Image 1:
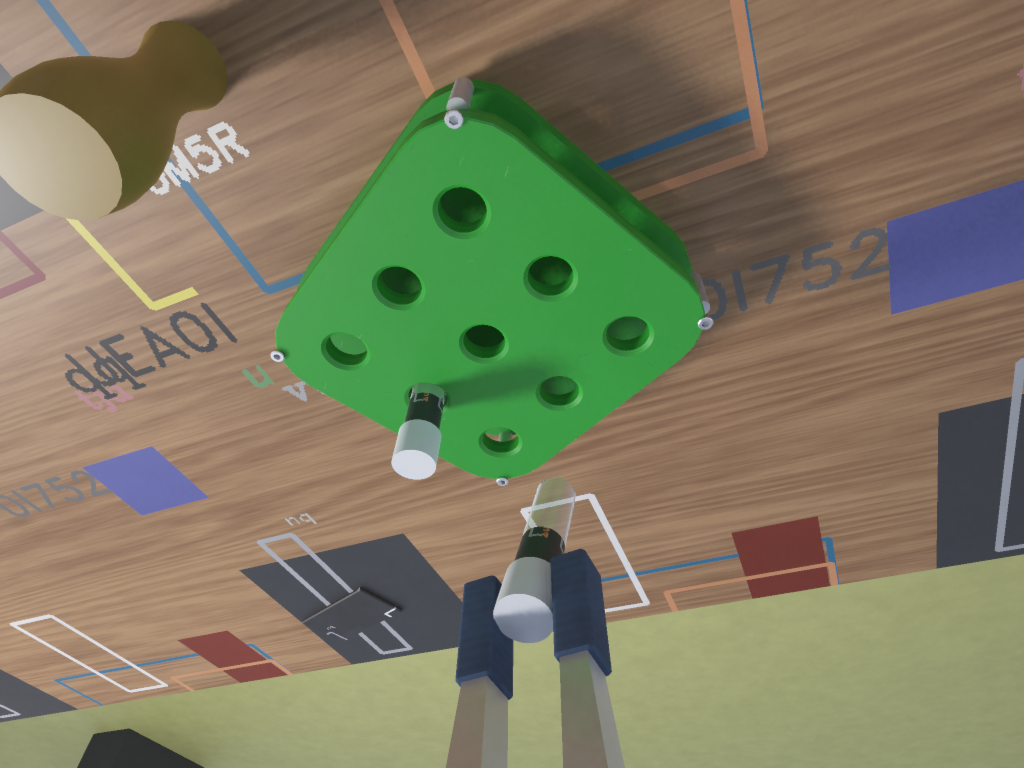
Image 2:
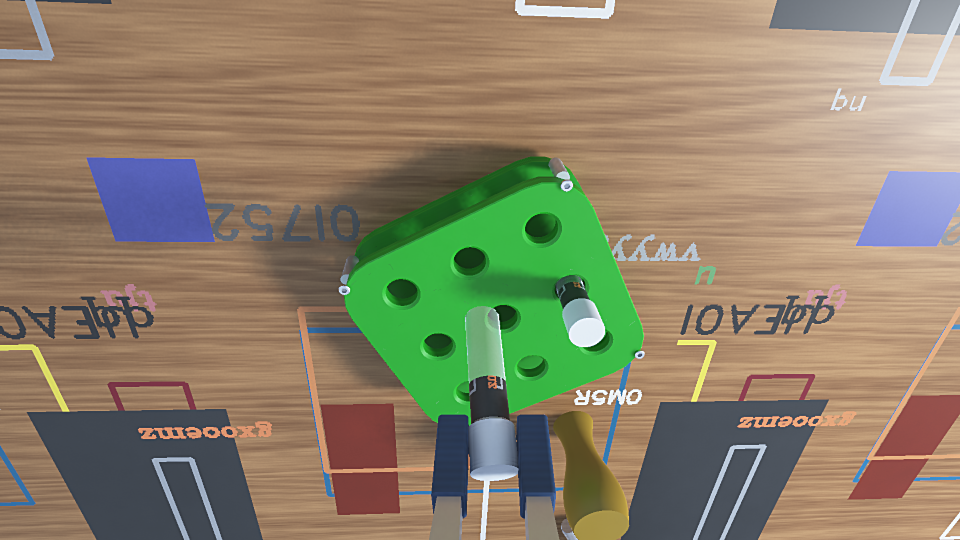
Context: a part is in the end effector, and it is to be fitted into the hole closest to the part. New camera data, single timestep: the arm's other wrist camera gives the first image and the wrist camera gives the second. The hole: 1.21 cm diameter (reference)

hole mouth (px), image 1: [559, 393]
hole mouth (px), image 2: [469, 263]
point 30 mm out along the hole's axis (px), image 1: [560, 468]
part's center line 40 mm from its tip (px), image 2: [492, 442]
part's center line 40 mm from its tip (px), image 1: [530, 592]

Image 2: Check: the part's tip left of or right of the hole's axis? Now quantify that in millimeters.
right, 2.2 mm

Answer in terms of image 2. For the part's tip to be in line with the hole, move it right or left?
left
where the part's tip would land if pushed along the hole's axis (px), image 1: [556, 400]
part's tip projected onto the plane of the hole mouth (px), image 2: [475, 257]
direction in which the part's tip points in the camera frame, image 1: [0.19, -0.38, 0.90]
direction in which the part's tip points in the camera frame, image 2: [-0.07, -0.78, 0.62]

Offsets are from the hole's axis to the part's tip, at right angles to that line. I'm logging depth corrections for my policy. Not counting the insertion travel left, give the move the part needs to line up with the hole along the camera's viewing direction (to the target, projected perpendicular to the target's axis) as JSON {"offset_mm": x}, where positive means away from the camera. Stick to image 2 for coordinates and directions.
{"offset_mm": 2.2}

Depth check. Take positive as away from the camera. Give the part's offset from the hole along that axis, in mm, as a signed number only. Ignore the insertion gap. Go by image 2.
-2.2

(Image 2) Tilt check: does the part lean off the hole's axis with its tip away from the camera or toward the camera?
toward

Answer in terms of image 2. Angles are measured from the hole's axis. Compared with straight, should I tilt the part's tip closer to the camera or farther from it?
Farther from the camera.
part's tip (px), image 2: [481, 314]
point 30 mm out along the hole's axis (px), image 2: [474, 310]
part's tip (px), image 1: [556, 492]

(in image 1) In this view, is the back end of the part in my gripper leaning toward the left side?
Yes

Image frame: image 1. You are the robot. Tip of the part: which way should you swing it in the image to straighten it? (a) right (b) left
b
